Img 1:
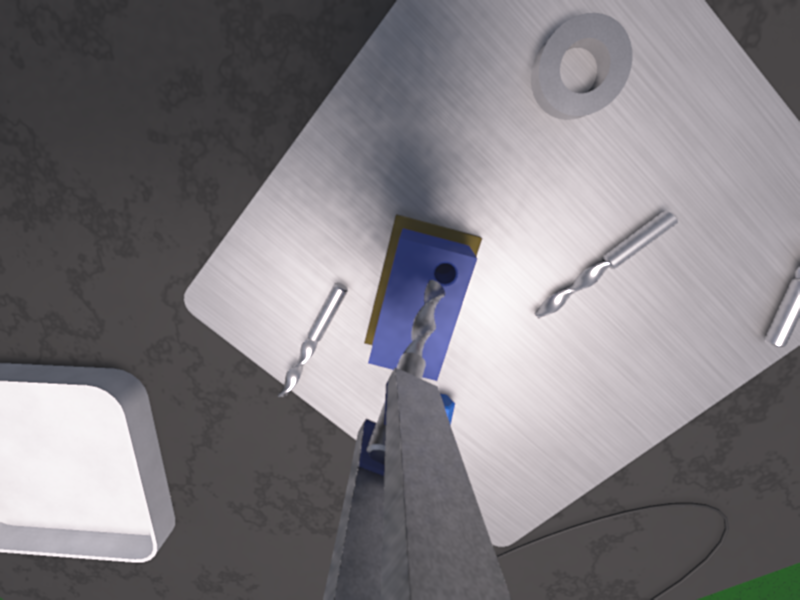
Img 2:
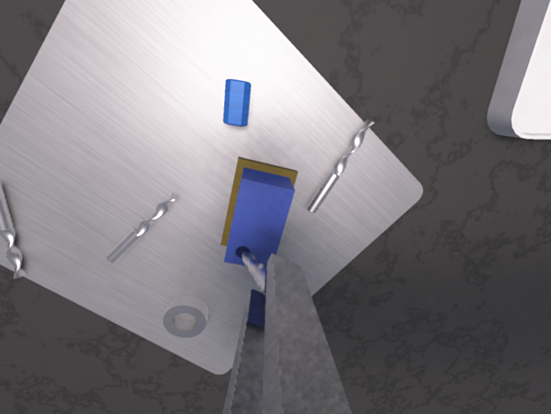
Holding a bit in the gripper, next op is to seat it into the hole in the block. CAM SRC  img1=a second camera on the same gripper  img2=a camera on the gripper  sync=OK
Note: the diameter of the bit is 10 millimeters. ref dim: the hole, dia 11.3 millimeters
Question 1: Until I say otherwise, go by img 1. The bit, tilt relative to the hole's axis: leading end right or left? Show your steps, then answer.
Leading end at (436, 286)
50 mm back along its center line: (413, 359)
If it were straight, that would be at (442, 325)
The difference has a component of 35.6 px left
At about 2.7 px/mm, that's 35.6 / 2.7 = 13.2 mm
Its rear end leans asin(13.2 / 50) = 15° that way, so its leading end points right
Answer: Right
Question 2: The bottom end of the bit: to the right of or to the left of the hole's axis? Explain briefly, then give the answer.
Leading end at (436, 286), hole at (445, 274)
Gap along the axis ≈ 10.8 mm
Pushed straight in, it lands at (436, 280)
Its miss has a component of 10.2 px left
Scale that way ≈ 1.98 px/mm
Offset = 10.2 / 1.98 = 5.2 mm
Answer: Left
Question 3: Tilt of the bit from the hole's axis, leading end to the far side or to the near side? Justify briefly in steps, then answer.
Leading end at (436, 286)
50 mm back along its center line: (413, 359)
If it were straight, that would be at (442, 325)
The difference has a component of 32.7 px to the far side
At about 2.48 px/mm, that's 32.7 / 2.48 = 13.2 mm
Its rear end leans asin(13.2 / 50) = 15° that way, so its leading end points to the near side
Answer: Near side
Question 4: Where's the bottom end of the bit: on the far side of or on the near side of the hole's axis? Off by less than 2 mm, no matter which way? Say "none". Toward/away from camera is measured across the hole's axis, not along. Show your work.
Img 1: leading end at (436, 286), hole at (445, 274)
Img 2: leading end at (247, 256), hole at (242, 252)
Let g be the gap along the axis, d the offset away from img 1's camera, and s the offset to the right in img 1
s ≈ -5.2 mm
In img 1 it looks 5.0 mm out along the axis: 0.25 g + 0.97 d + 0.05 s = 5.0
In img 2 it looks 2.2 mm out along the axis: 0.53 g - 0.81 d + 0.27 s = 2.2
Solving: g = 10.8 mm, d = 2.6 mm
Answer: Far side
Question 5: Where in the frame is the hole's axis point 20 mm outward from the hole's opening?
(447, 284)
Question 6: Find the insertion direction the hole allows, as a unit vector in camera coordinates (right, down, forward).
[0.06, -0.32, 0.95]
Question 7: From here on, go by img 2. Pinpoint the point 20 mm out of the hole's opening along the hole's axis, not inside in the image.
(241, 267)
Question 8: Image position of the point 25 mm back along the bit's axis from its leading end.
(254, 264)
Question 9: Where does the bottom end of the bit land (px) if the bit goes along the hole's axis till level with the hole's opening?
(248, 248)
